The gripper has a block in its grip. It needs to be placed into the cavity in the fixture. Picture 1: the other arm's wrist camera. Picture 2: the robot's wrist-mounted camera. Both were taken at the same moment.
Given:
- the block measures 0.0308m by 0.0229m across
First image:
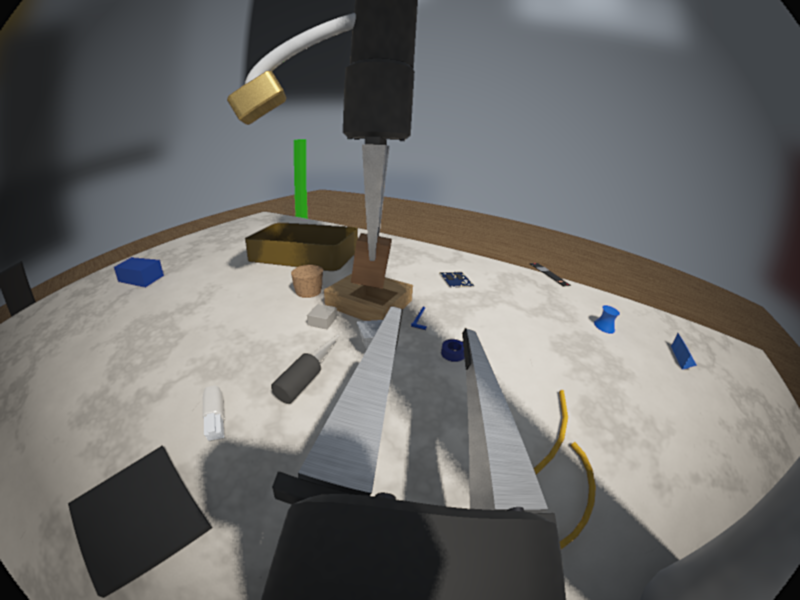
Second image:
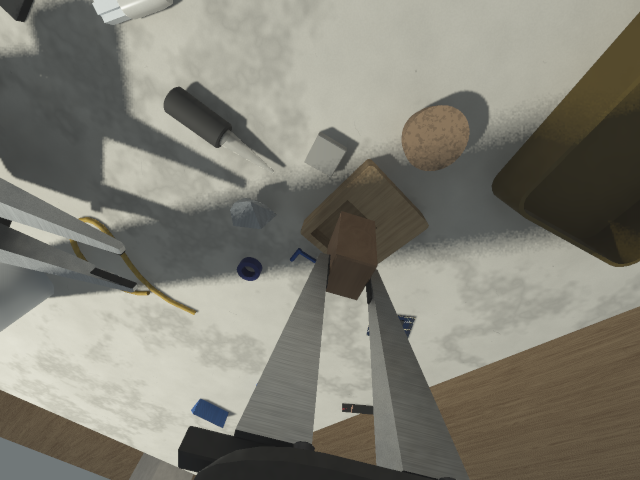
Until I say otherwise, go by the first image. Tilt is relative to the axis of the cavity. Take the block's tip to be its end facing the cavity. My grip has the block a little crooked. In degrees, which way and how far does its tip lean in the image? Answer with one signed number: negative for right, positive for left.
8.4°
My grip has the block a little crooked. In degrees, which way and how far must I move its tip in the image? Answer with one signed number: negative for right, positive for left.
-8.4°
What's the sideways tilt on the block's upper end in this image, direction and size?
Right, 8.4°
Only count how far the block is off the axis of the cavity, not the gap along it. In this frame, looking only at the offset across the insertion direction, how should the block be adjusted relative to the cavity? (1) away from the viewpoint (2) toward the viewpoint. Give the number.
2
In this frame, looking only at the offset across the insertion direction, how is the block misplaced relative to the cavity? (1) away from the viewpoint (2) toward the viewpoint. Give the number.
1
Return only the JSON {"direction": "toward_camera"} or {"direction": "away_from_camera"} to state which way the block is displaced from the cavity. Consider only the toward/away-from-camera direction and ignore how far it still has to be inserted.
{"direction": "away_from_camera"}
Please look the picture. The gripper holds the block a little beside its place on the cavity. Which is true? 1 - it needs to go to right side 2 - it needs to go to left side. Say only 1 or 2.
1
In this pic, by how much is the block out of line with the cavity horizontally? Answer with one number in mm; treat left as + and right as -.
+5.8 mm
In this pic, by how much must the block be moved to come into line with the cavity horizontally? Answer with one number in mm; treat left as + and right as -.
-5.8 mm
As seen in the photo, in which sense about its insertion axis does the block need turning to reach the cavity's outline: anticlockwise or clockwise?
clockwise
